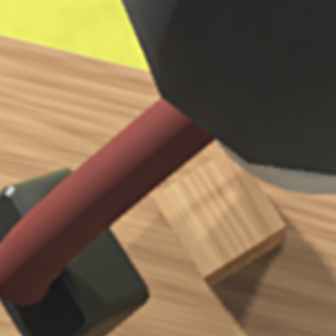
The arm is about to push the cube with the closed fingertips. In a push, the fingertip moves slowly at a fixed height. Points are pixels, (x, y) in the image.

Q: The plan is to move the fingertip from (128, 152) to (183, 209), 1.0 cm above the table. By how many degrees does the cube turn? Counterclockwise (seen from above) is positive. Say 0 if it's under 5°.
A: 20
